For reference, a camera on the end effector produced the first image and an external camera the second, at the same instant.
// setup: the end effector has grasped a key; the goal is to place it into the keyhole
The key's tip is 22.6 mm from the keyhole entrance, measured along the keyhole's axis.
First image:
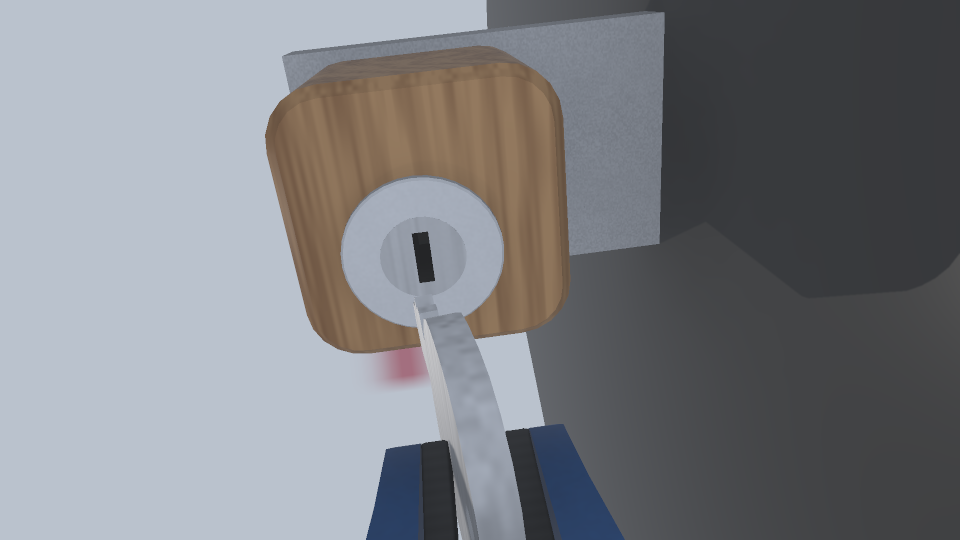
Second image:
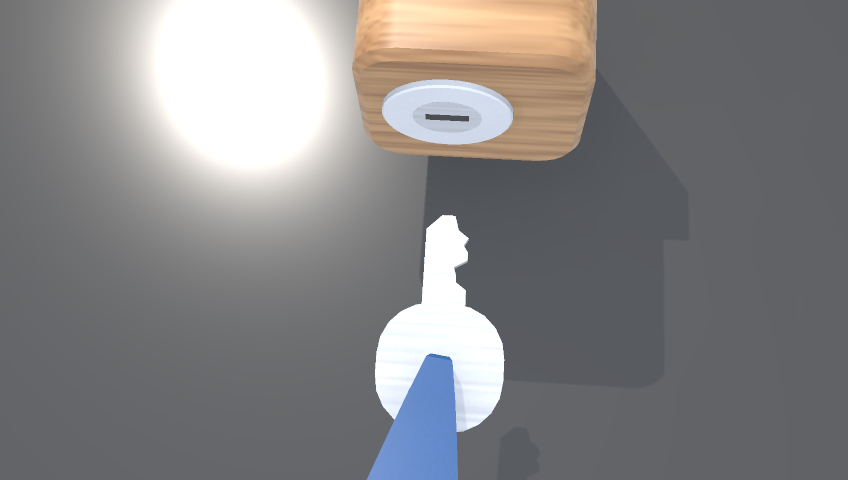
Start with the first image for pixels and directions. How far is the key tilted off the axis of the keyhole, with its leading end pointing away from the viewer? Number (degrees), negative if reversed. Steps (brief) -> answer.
If it were straight, the key would be seen about 28° from end-on
It's seen about 28° from end-on
Its rear end leans 28 - 28 = 0°
Answer: 0

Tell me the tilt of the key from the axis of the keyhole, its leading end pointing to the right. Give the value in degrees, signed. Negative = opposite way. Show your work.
Leading end at [422, 309]
30 mm back along its center line: [467, 451]
If it were straight, that would be at [425, 460]
The difference has a component of 42.9 px to the right
At about 10.79 px/mm, that's 42.9 / 10.79 = 4.0 mm
Its rear end leans asin(4.0 / 30) = 8° that way, so its leading end points to the left
Answer: -8

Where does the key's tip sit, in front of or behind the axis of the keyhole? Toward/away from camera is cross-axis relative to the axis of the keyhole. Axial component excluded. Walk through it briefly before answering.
The first image: leading end at [422, 309], keyhole at [423, 257]
The second image: leading end at [449, 216], keyhole at [447, 117]
Let g be the gap along the axis, d the offset away from the first image's camera, and s the offset to the right in the first image
s ≈ -0.3 mm
In the first image it looks 7.1 mm out along the axis: 0.39 g + 0.92 d = 7.1
In the second image it looks 20.3 mm out along the axis: 0.9 g - 0.03 d + 0.44 s = 20.3
Solving: g = 22.6 mm, d = -1.9 mm
Answer: In front
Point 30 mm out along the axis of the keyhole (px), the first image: [425, 348]
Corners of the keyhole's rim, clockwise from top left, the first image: [411, 233], [427, 231], [435, 280], [419, 283]
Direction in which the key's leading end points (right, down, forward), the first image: [-0.22, -0.38, 0.90]
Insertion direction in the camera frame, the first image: [-0.09, -0.41, 0.91]
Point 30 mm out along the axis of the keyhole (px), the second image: [437, 250]
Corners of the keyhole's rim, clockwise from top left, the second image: [425, 113], [468, 115], [468, 121], [425, 119]
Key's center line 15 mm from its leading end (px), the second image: [444, 288]
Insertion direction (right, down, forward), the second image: [0.07, -0.94, 0.32]
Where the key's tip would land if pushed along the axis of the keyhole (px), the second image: [455, 117]
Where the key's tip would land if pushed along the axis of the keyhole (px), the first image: [421, 247]

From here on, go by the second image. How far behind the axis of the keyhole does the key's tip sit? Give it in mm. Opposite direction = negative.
-0.2
